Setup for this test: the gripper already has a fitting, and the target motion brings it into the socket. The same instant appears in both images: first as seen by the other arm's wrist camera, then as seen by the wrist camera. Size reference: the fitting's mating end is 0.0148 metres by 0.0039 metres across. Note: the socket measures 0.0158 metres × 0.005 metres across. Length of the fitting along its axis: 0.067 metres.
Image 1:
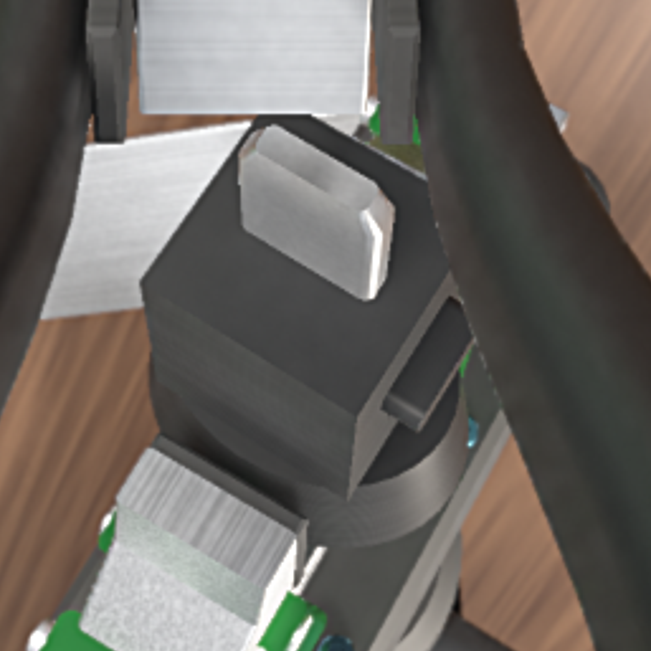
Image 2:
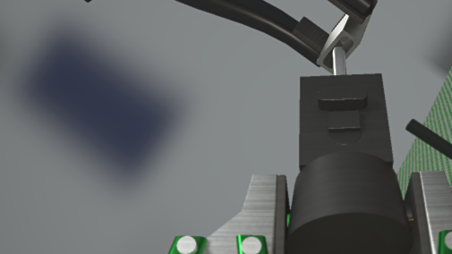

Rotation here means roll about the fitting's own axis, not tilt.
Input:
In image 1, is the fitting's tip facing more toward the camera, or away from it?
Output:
Toward
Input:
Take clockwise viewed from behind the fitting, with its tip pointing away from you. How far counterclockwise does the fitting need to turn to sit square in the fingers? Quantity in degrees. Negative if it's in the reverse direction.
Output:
-2
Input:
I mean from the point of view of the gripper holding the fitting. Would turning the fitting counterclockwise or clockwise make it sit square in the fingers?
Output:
Clockwise
